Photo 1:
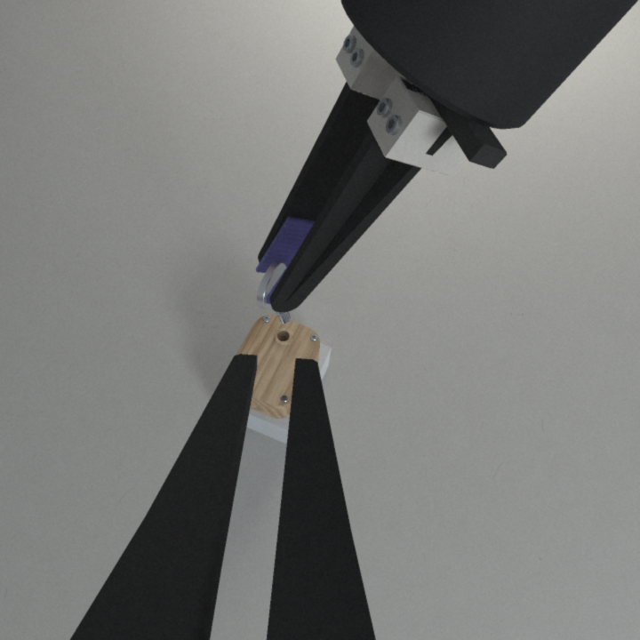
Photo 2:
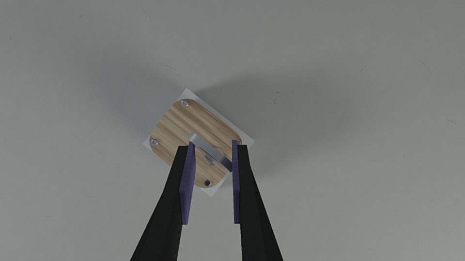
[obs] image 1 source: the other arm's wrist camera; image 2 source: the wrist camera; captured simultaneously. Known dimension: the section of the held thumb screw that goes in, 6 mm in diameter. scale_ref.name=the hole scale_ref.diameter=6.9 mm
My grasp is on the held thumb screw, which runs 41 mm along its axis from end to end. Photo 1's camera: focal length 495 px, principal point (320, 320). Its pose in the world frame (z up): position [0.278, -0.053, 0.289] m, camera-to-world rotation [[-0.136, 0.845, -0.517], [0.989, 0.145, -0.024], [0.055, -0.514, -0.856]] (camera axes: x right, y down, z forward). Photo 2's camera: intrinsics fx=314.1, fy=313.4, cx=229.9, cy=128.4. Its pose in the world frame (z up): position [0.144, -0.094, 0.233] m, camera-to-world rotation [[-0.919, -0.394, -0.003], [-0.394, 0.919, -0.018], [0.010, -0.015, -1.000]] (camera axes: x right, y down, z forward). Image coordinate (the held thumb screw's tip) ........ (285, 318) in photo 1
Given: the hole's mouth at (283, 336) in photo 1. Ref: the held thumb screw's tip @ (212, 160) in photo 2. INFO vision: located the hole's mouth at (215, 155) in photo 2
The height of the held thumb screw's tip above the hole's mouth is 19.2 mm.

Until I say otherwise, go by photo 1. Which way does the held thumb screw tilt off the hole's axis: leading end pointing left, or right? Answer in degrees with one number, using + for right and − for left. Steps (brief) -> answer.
Leading end at (285, 318)
30 mm back along its center line: (273, 287)
If it were straight, that would be at (284, 286)
The difference has a component of 11.7 px left
At about 2.12 px/mm, that's 11.7 / 2.12 = 5.5 mm
Its back end leans asin(5.5 / 30) = 11° that way, so its leading end points right
Final answer: 11

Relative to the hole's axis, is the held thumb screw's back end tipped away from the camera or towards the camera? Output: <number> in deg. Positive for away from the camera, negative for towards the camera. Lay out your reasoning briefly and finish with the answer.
Leading end at (285, 318)
30 mm back along its center line: (273, 287)
If it were straight, that would be at (284, 286)
The difference has a component of 1.0 px towards the camera
At about 1.74 px/mm, that's 1.0 / 1.74 = 0.6 mm
Its back end leans asin(0.6 / 30) = 1° that way, so its leading end points away from the camera
Final answer: -1
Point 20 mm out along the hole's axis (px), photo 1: (283, 317)
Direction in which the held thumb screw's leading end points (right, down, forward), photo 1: [0.13, 0.49, 0.86]
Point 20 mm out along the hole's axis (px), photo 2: (213, 158)
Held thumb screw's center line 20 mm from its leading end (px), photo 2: (211, 156)
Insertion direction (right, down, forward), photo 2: [-0.01, 0.02, 1.00]
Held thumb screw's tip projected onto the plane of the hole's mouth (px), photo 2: (213, 157)
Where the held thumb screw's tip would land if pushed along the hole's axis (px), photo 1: (285, 336)
